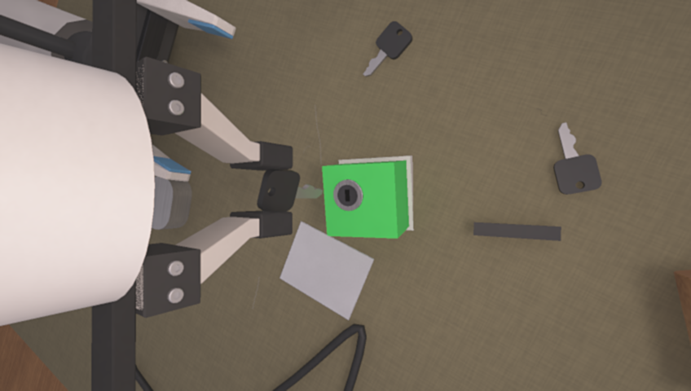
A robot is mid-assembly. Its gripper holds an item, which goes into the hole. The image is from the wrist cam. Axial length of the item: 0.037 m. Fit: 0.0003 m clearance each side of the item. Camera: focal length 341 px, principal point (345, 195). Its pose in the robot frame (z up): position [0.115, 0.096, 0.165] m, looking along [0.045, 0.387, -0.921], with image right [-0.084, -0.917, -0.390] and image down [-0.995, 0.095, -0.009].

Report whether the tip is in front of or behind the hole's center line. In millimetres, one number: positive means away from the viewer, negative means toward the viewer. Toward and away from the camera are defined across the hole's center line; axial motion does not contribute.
2.7
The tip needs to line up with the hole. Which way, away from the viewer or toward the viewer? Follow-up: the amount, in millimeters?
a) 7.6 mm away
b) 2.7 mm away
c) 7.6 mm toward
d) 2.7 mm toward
d
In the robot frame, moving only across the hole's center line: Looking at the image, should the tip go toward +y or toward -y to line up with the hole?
-y
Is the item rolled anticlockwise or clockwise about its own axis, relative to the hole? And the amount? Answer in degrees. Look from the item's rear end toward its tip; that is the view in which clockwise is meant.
Clockwise, 20°
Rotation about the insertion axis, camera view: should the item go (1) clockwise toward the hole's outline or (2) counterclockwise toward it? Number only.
2
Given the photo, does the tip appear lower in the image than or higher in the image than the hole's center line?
Higher
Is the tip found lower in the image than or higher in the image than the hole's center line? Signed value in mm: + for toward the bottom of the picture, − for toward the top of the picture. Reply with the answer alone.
-6.5
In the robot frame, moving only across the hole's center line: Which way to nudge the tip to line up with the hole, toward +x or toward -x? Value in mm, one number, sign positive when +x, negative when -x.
-5.8
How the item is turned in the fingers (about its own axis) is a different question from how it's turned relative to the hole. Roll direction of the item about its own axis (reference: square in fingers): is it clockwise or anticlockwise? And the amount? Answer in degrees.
Clockwise, 20°
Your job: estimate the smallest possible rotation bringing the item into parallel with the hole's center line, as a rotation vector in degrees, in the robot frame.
[13, -9, 2]
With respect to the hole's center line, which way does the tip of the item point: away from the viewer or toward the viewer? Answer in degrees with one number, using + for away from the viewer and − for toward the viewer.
-11
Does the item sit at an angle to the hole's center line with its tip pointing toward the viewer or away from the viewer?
Toward
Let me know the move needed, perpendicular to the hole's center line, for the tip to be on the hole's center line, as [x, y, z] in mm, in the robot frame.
[-5.8, -3.8, -0.8]
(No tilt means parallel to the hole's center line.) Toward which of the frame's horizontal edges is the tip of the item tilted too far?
Toward the bottom edge
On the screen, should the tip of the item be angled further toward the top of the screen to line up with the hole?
Yes
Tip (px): (320, 191)
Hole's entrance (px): (347, 195)
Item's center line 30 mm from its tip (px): (275, 190)
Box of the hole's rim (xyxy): [344, 189, 350, 201]
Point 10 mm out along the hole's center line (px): (340, 198)
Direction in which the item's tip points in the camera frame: [0.59, 0.00, 0.81]
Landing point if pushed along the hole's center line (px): (339, 186)
